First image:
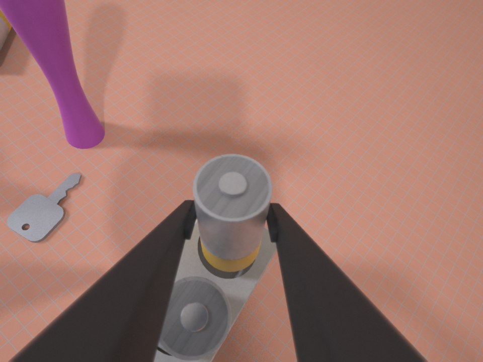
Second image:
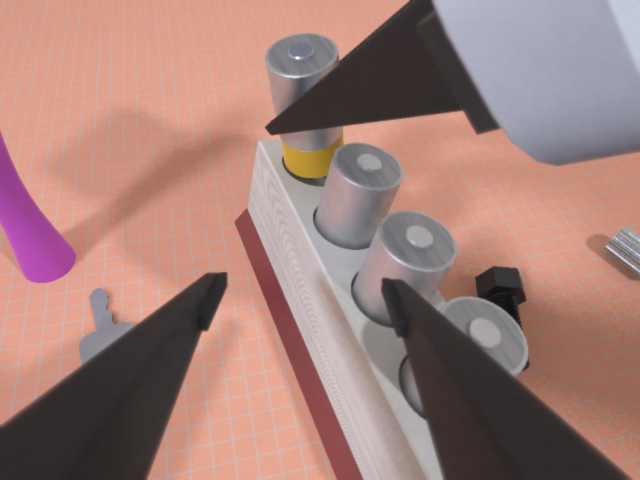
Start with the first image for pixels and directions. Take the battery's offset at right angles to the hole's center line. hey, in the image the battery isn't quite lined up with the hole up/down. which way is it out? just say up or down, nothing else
up

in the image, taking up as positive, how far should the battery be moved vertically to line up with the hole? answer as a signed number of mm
-0.8 mm

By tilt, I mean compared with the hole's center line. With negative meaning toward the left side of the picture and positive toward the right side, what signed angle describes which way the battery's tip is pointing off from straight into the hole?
+16°

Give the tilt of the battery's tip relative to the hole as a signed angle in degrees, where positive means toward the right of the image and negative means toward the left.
+16°

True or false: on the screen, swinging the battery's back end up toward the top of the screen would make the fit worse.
True
